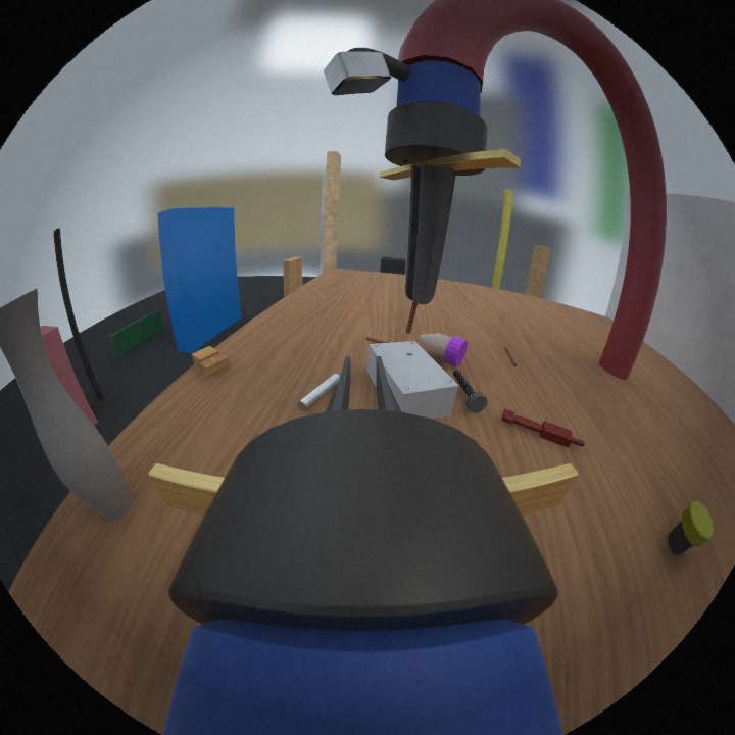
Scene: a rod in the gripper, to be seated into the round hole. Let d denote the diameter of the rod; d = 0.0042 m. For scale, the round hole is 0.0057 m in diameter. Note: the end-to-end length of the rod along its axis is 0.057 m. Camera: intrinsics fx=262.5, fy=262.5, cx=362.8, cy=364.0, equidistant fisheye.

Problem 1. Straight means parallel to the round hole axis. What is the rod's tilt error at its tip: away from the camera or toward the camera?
The tip is off by 9° away from the camera.

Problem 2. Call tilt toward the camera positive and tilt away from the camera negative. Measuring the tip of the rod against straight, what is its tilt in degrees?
-9°

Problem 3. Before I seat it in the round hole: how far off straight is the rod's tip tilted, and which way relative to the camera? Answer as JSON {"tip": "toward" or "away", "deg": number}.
{"tip": "away", "deg": 9}

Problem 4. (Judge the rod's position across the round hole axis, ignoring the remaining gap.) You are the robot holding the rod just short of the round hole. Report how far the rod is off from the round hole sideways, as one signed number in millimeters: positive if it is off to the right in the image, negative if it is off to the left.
-4 mm

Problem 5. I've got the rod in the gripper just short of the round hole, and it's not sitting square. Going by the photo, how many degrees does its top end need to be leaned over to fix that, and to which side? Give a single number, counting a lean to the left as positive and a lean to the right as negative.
5°

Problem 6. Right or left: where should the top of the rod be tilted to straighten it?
left

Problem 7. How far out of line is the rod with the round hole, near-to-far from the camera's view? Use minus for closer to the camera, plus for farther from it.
-10 mm

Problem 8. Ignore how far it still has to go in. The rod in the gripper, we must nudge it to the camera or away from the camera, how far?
Away from the camera, 10 mm.
